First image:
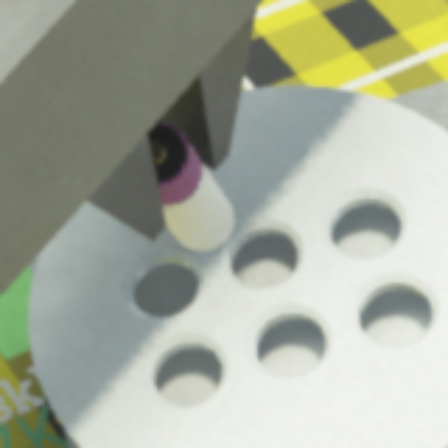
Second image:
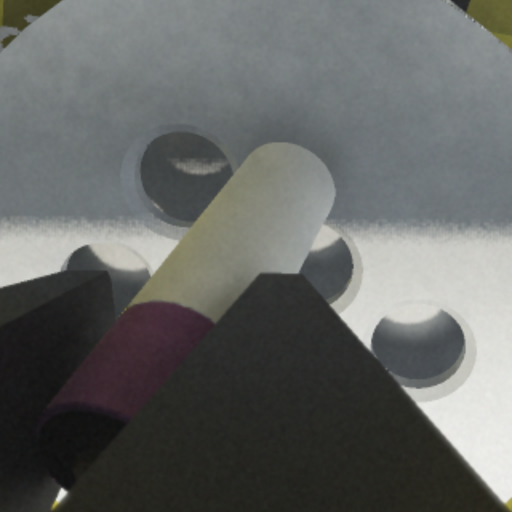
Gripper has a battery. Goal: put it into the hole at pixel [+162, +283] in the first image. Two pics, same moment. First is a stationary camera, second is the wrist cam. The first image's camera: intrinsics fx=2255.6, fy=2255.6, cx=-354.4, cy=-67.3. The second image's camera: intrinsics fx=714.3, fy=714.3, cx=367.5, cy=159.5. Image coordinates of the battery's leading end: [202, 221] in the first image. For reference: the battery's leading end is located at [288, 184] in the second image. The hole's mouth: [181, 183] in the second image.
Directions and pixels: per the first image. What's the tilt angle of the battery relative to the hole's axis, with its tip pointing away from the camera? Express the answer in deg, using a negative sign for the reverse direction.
+16

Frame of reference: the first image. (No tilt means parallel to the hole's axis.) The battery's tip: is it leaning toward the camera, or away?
away

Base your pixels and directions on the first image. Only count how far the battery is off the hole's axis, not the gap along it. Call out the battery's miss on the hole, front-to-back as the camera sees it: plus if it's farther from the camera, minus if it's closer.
+8.8 mm

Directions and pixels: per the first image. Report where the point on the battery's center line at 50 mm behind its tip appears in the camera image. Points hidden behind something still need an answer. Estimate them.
[154, 154]

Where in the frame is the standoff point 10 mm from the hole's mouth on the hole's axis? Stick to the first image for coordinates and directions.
[151, 260]

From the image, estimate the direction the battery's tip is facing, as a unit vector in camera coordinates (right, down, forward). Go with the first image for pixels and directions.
[0.41, 0.39, 0.83]

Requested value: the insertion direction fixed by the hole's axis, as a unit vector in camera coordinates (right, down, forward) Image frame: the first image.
[0.42, 0.61, 0.67]

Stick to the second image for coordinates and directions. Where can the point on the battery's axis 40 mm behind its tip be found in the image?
[160, 382]

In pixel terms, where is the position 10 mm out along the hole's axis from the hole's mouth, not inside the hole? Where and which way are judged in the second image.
[160, 205]

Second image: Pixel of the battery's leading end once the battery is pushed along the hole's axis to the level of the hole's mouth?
[291, 178]

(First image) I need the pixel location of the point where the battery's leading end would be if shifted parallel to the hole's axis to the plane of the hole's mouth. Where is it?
[206, 228]

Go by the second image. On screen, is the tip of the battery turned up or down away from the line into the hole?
up

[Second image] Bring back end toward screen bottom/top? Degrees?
Toward screen top, 12°
